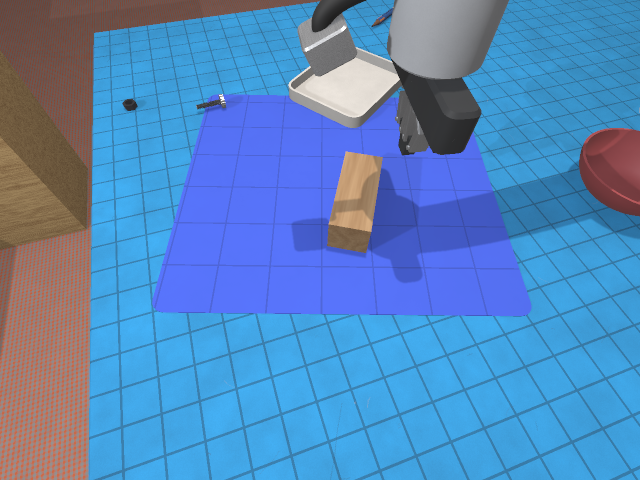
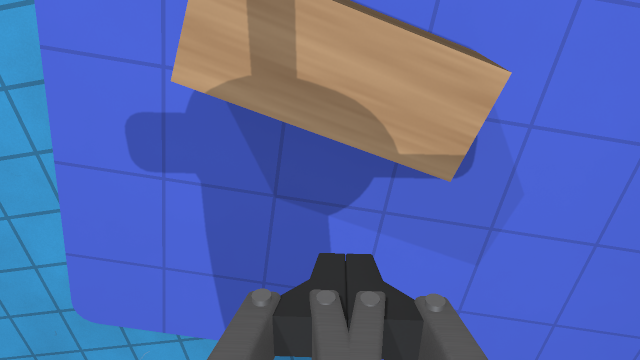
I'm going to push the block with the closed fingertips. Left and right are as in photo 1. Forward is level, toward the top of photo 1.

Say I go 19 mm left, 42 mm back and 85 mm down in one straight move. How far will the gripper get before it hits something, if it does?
About 74 mm
